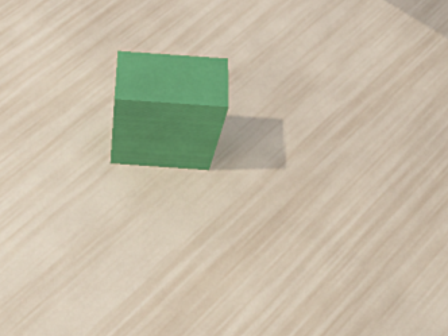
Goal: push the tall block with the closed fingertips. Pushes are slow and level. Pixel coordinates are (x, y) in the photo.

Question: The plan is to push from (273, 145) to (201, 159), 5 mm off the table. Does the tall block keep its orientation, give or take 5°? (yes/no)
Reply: no
